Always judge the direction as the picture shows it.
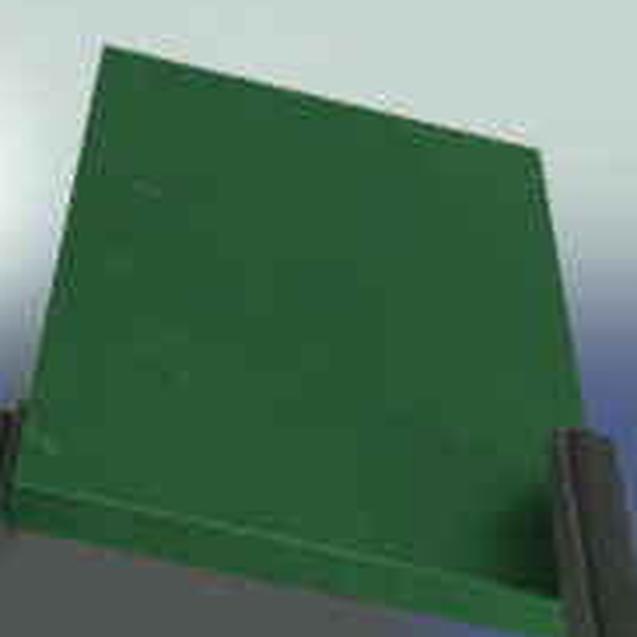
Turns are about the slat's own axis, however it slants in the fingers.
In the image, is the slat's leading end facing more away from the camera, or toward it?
away
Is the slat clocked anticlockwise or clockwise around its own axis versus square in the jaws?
clockwise
